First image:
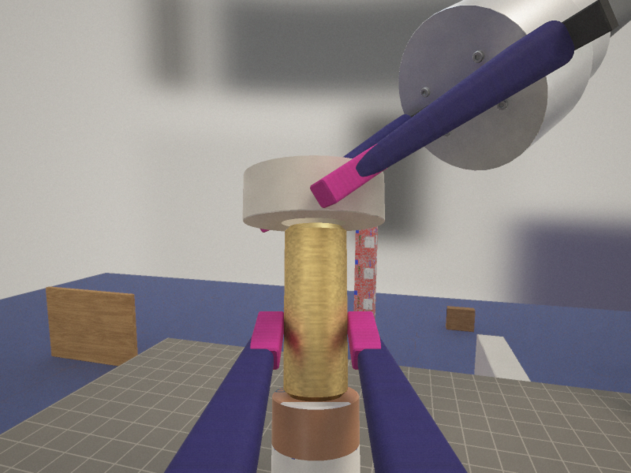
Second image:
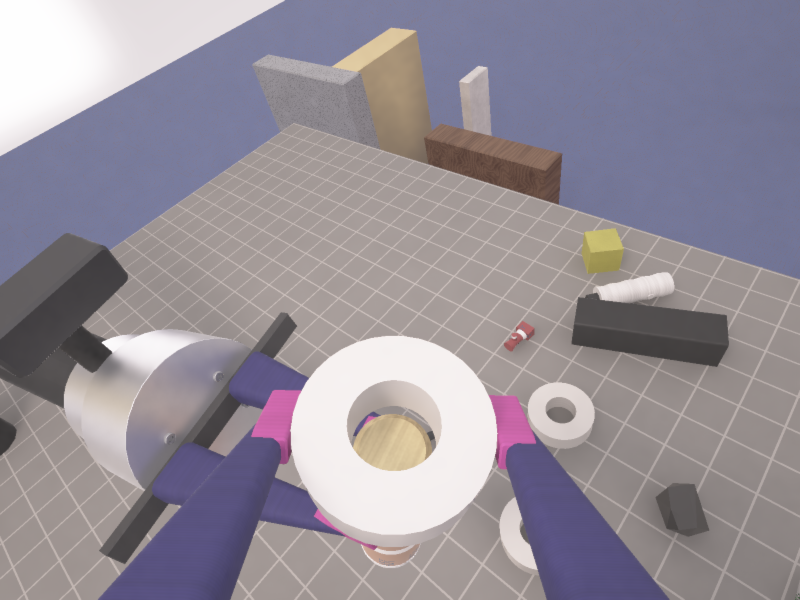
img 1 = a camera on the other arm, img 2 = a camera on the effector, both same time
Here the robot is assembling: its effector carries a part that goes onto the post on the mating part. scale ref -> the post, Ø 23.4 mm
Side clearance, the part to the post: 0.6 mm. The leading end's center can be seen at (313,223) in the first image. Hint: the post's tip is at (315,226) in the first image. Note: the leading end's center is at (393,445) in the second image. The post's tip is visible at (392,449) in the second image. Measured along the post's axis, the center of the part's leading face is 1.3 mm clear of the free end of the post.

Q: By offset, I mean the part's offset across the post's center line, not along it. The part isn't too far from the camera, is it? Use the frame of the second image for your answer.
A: Yes, it is.
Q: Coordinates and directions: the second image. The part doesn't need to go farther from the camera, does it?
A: No, it doesn't.
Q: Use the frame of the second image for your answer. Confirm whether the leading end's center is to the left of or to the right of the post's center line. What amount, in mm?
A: 0 mm
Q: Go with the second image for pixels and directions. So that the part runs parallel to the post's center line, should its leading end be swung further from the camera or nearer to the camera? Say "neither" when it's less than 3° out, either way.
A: neither
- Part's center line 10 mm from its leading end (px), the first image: (313,197)
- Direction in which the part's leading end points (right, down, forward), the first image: [0.00, 0.99, -0.10]
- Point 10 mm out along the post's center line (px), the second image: (392,437)
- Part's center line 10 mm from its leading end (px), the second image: (394,433)
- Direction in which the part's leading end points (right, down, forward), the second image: [-0.02, 0.57, 0.82]
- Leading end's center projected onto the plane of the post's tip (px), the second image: (393,447)
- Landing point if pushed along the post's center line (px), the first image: (313,226)
